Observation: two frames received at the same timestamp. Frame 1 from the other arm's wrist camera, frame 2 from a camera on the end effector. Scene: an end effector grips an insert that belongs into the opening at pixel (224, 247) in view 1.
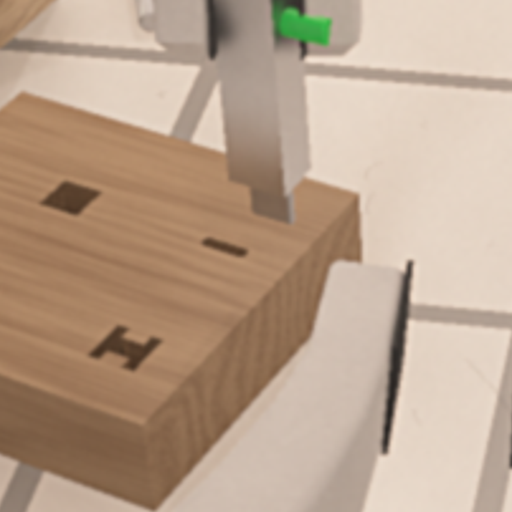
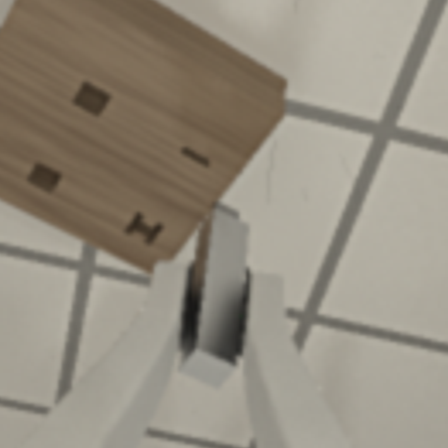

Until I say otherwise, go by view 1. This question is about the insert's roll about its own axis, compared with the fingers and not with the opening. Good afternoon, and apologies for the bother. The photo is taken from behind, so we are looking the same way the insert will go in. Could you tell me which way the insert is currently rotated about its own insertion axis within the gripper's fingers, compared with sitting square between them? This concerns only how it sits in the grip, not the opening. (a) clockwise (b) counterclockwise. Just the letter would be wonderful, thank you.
a
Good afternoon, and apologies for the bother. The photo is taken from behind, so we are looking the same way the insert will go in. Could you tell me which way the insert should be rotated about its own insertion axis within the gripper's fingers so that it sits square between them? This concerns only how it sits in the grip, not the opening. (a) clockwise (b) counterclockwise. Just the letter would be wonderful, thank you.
b
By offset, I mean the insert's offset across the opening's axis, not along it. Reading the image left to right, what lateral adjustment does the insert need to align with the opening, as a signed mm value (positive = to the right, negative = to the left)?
-6.6 mm
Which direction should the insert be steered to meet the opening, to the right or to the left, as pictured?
It should be steered to the left.
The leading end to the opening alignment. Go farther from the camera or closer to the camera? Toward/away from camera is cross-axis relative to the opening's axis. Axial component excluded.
farther
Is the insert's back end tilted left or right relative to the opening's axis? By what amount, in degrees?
0°
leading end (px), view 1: x=273, y=217
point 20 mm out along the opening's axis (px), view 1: x=211, y=121
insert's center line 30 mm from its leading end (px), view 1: x=256, y=12
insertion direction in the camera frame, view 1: [0.00, 0.75, 0.66]
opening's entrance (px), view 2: x=196, y=157
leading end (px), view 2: x=226, y=207
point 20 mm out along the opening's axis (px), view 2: x=186, y=214
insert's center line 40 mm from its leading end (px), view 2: x=210, y=342
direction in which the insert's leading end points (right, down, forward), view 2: [0.06, -0.69, 0.72]
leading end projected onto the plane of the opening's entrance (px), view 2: x=229, y=182
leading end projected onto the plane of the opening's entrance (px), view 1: x=278, y=272
